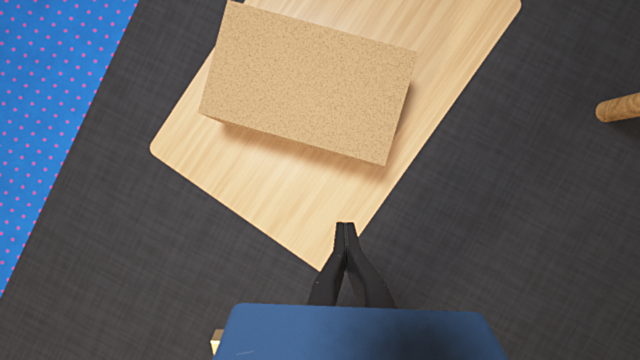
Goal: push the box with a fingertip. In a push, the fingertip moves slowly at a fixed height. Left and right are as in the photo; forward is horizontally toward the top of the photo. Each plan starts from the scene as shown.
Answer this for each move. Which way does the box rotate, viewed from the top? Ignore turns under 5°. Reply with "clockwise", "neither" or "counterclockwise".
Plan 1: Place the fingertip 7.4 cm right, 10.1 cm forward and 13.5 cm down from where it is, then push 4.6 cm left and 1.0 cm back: clockwise
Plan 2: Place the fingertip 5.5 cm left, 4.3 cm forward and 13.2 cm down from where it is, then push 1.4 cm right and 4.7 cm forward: neither
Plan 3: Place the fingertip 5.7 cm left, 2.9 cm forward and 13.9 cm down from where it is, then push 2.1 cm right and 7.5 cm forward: neither
